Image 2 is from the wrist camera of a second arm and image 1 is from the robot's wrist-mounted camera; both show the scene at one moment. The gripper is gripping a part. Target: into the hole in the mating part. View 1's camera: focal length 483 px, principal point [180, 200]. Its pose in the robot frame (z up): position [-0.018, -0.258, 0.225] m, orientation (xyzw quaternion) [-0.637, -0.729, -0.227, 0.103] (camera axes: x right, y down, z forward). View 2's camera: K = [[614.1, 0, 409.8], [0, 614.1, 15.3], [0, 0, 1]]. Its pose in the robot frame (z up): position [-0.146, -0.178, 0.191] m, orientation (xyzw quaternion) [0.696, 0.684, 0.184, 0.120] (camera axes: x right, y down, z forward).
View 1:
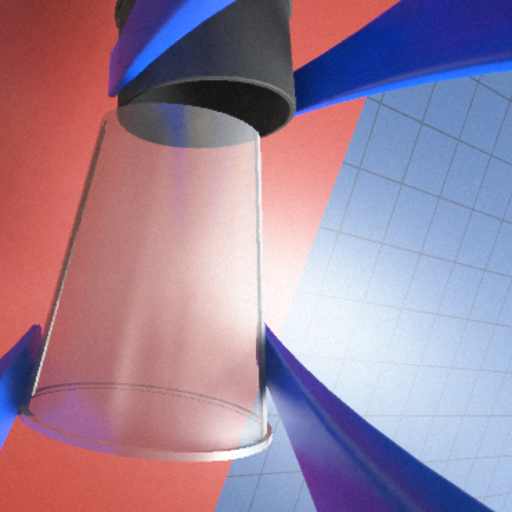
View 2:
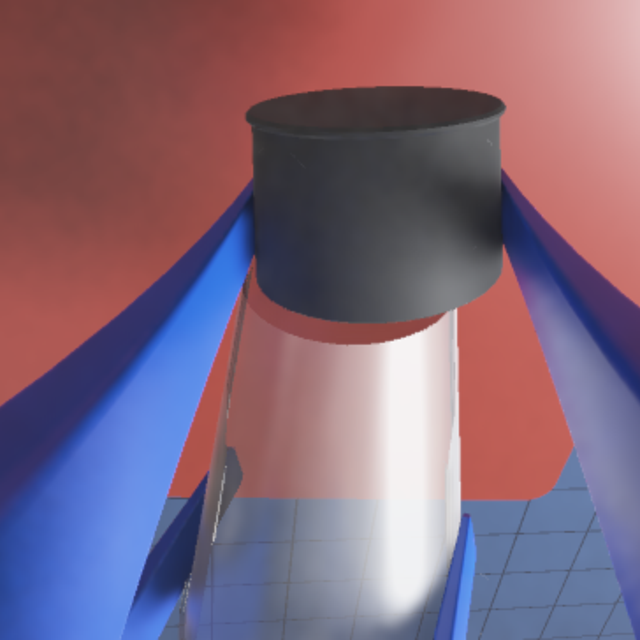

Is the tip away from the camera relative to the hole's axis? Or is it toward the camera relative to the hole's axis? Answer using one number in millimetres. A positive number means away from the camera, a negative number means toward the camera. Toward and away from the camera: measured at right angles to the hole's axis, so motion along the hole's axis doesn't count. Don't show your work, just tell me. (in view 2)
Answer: 4.6

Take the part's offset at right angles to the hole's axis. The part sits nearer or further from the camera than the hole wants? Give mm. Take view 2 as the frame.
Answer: Further, 4.6 mm.

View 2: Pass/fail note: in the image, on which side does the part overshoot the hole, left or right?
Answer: Left
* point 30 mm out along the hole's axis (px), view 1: [208, 203]

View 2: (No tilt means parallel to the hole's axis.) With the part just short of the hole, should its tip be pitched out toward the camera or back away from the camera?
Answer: Back away from the camera

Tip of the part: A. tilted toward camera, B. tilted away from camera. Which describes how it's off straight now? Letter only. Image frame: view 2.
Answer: A
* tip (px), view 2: [351, 276]
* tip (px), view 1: [180, 134]
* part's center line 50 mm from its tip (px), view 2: [337, 452]
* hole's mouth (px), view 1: [205, 119]
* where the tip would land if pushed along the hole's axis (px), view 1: [180, 120]
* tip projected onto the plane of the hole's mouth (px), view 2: [350, 256]
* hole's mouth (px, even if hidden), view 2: [380, 261]

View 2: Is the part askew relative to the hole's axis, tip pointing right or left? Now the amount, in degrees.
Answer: right, 6°
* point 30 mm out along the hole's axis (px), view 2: [383, 378]
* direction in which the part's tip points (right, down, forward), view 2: [0.08, -0.99, -0.11]

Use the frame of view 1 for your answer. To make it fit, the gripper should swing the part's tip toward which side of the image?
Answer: Left

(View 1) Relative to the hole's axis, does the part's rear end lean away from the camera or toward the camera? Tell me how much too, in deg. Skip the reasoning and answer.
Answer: away, 2°

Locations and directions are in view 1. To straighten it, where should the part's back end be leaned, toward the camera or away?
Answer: It should be leaned toward the camera.
